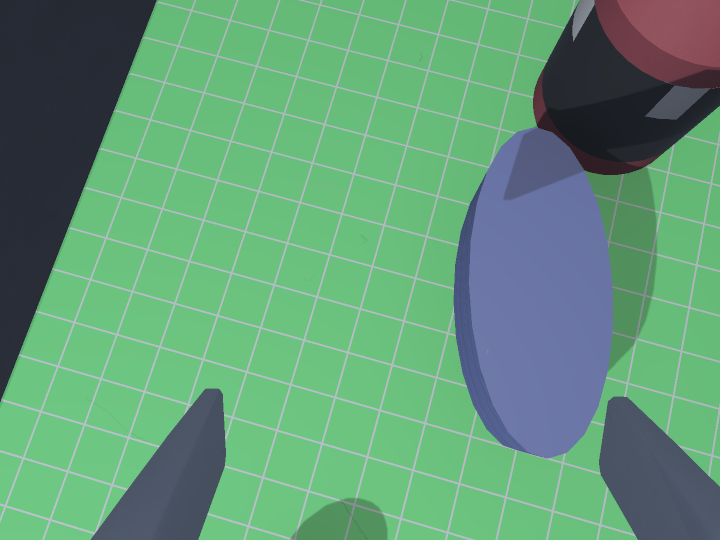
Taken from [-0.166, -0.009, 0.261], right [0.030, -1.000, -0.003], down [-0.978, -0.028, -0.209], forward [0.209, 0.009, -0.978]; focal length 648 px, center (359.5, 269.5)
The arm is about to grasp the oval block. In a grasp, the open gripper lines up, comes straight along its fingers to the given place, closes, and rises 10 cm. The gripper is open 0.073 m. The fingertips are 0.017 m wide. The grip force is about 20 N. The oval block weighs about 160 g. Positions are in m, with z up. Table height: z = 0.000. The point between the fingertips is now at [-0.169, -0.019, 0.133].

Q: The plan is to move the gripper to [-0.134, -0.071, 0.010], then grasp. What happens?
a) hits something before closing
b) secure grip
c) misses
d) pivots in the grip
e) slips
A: b
